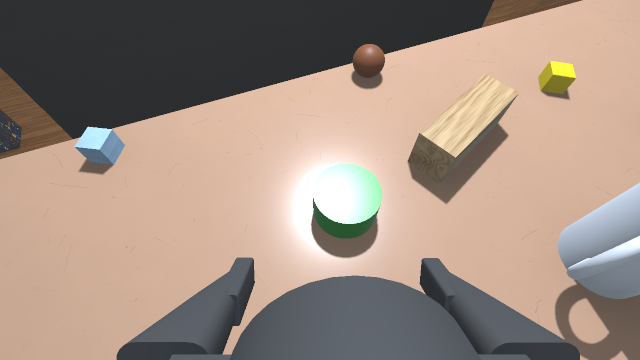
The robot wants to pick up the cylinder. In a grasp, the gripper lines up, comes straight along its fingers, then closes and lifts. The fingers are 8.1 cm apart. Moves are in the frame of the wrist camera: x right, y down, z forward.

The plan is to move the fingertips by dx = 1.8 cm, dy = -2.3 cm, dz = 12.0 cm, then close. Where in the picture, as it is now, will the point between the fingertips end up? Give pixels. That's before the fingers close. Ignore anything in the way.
(351, 204)

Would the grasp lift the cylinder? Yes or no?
No
